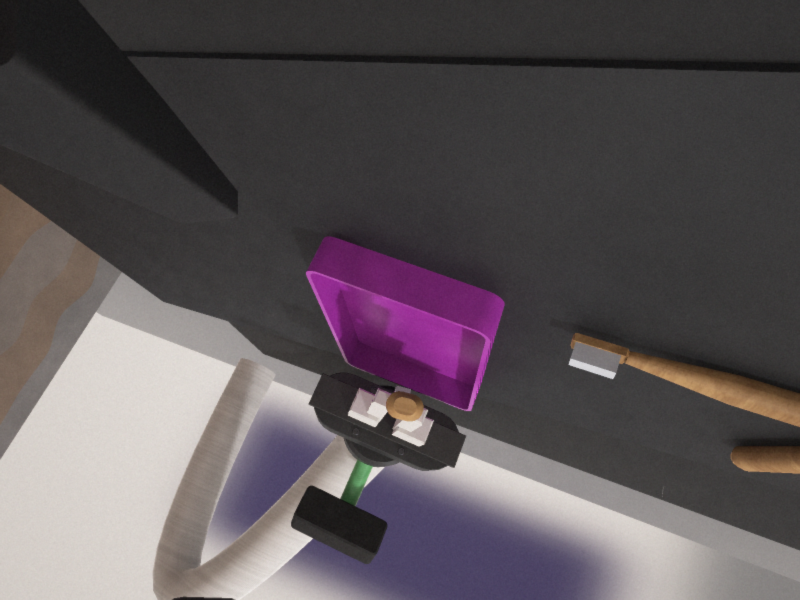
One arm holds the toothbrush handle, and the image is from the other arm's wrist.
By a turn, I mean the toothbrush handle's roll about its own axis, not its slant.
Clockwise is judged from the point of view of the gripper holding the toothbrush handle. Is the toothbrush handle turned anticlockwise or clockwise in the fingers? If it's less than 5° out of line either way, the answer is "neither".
clockwise
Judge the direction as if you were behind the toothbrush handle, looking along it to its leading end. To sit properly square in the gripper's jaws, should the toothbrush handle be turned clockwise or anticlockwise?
anticlockwise
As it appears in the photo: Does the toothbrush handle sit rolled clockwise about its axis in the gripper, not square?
no
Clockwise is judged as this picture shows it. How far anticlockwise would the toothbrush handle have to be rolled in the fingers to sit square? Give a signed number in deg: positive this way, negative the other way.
-9.0
